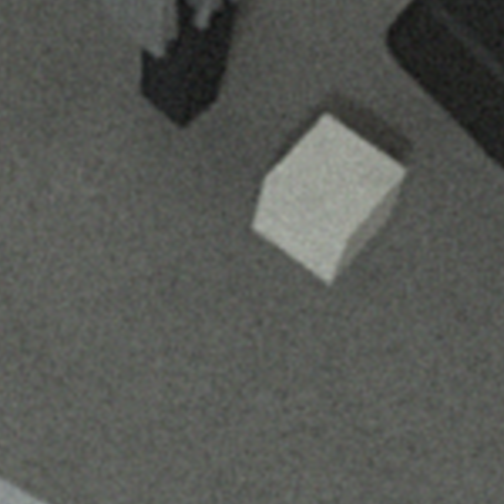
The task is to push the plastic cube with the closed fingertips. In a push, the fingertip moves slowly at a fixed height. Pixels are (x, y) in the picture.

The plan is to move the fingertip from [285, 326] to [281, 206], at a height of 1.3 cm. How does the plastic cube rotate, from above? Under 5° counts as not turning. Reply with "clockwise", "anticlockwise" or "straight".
clockwise
